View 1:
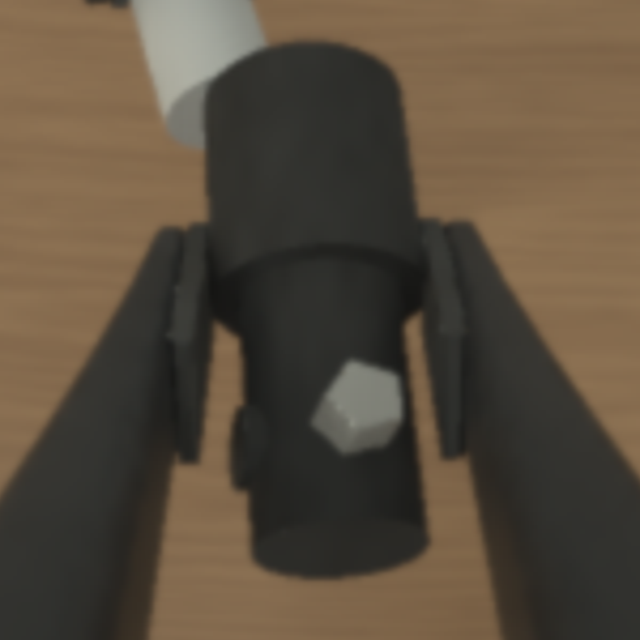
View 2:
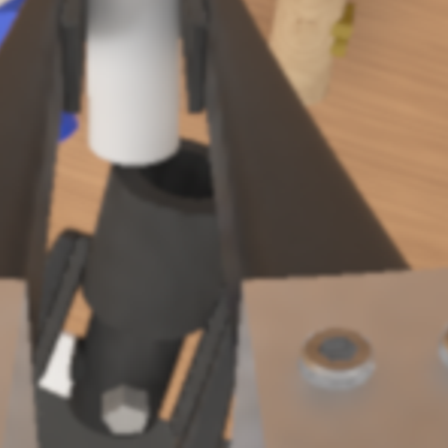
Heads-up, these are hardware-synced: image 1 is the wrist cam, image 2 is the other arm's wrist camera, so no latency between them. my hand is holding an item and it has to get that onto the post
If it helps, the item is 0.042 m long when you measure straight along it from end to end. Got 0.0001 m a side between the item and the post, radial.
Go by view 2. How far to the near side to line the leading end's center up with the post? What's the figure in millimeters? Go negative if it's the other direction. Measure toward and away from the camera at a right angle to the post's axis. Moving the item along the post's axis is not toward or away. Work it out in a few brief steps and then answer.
View 2: leading end at [183, 172], post at [134, 141]
View 1: leading end at [302, 101], post at [225, 111]
Let g be the gap along the axis, d the offset away from view 2's camera, and s the offset to the right in view 2
s ≈ 6.0 mm
In view 2 it looks 3.9 mm out along the axis: 0.87 g - 0.5 d + 0.01 s = 3.9
In view 1 it looks 1.2 mm out along the axis: 0.81 g + 0.56 d + 0.18 s = 1.2
Solving: g = 2.5 mm, d = -3.4 mm
Final answer: -3.4
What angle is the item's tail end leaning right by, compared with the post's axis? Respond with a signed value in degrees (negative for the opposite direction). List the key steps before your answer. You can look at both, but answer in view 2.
Leading end at [183, 172]
30 mm back along its center line: [131, 347]
If it were straight, that would be at [179, 355]
The difference has a component of 47.4 px left
At about 7.61 px/mm, that's 47.4 / 7.61 = 6.2 mm
Its tail end leans asin(6.2 / 30) = 12° that way, so its leading end points right
Final answer: -12
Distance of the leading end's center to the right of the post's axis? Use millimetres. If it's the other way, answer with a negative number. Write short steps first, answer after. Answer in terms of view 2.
Leading end at [183, 172], post at [134, 141]
Gap along the axis ≈ 2.5 mm
Pushed straight on, it lands at [183, 155]
Its miss has a component of 50.1 px right
Scale that way ≈ 8.32 px/mm
Offset = 50.1 / 8.32 = 6.0 mm
Final answer: 6.0
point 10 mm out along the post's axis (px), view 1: [253, 201]
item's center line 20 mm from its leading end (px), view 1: [319, 297]
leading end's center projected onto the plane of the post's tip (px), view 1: [295, 80]
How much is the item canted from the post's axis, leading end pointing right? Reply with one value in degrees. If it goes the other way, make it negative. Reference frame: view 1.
12
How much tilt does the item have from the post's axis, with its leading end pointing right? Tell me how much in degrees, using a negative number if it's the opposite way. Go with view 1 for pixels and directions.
12
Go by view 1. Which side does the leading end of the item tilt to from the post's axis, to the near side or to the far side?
far side
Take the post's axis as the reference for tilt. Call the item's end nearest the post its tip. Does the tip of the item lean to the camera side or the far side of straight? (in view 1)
It leans to the far side, by 2°.
